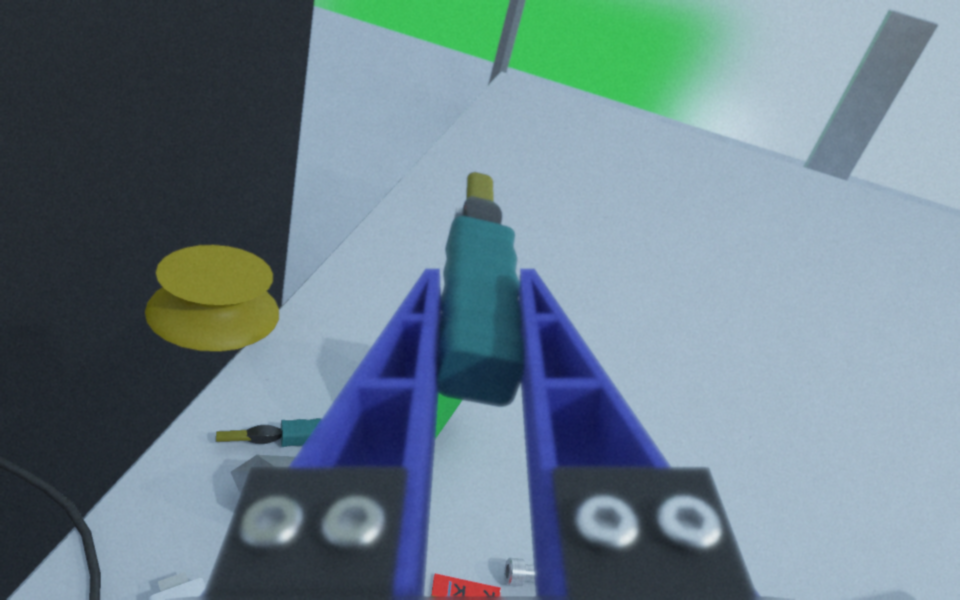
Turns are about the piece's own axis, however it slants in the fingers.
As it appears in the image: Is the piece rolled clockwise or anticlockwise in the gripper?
Clockwise
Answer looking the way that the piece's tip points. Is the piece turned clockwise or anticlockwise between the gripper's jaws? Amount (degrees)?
Clockwise, 14°
